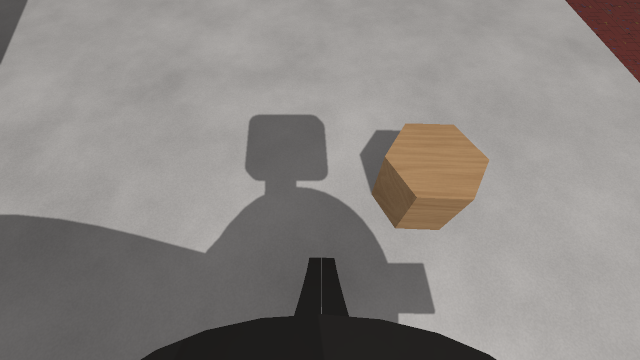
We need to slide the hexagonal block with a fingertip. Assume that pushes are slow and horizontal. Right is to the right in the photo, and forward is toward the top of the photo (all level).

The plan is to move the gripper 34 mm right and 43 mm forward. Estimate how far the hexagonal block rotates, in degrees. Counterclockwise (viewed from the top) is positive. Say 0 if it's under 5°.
-27
